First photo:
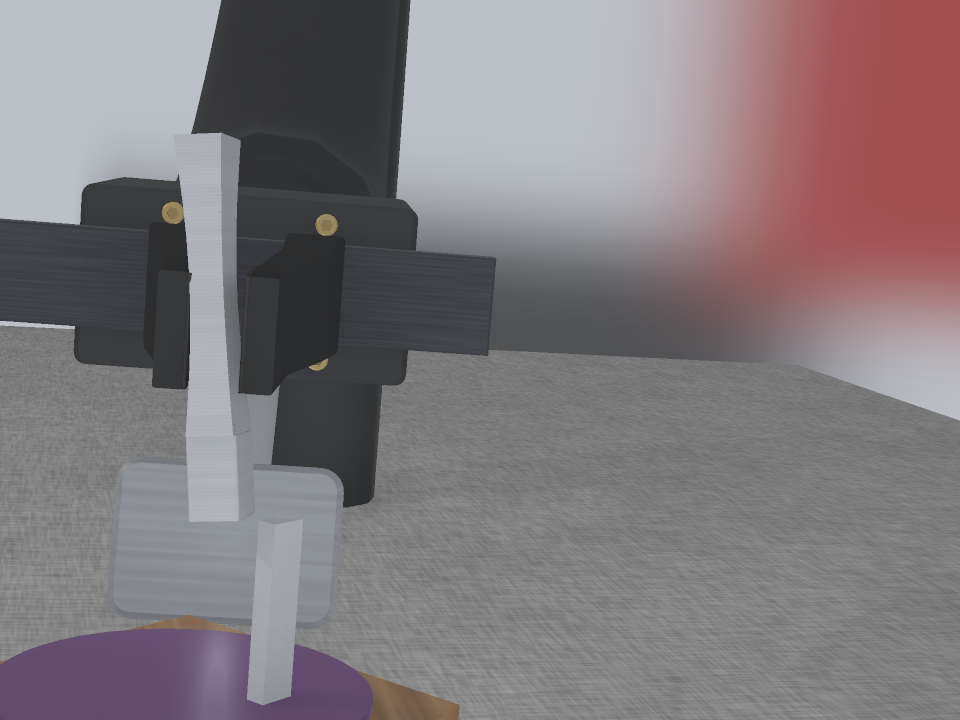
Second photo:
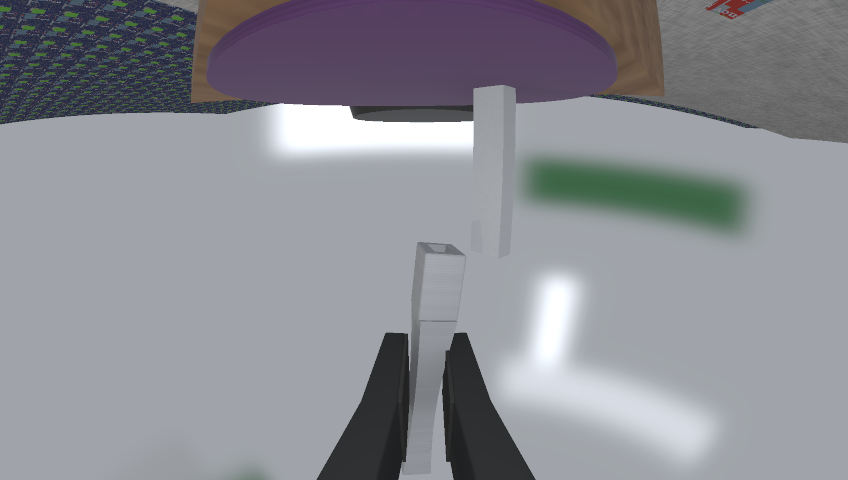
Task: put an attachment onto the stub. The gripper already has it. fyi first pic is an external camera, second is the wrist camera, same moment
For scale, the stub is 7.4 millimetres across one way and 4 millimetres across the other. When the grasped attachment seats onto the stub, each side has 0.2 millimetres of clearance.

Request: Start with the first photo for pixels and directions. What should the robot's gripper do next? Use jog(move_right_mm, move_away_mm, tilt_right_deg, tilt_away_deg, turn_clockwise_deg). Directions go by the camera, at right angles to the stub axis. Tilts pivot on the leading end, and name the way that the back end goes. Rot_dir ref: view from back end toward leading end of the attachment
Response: jog(10.3, 6.1, 6, -6, 31)
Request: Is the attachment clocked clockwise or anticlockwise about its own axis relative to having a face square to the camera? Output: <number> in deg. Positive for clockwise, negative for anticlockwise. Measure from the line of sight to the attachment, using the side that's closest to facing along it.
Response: 15
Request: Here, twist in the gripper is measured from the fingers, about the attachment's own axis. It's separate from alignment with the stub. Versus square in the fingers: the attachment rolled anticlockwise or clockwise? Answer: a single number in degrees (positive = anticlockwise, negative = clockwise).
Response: -11
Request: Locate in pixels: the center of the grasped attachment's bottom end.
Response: (222, 518)
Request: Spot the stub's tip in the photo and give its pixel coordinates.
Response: (281, 519)
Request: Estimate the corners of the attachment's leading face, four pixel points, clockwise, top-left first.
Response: (188, 523), (206, 514), (255, 513), (239, 522)
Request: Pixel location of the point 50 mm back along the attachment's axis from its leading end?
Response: (211, 232)
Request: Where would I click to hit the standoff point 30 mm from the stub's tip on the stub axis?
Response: (292, 354)
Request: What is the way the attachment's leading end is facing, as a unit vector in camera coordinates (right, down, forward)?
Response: [0.03, 1.00, 0.04]
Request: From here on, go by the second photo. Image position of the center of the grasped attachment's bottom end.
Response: (440, 248)
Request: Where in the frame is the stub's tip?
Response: (489, 252)
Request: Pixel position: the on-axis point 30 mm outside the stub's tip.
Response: (480, 368)
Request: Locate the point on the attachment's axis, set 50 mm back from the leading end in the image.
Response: (418, 421)
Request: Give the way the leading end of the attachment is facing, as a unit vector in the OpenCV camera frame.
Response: [0.11, -0.98, -0.17]
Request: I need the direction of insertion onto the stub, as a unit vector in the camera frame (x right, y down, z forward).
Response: [0.00, -0.96, -0.27]
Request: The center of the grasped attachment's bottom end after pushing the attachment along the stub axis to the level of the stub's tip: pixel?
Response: (440, 243)
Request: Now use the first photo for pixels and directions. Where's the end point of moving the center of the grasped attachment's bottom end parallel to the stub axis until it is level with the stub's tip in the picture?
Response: (222, 524)
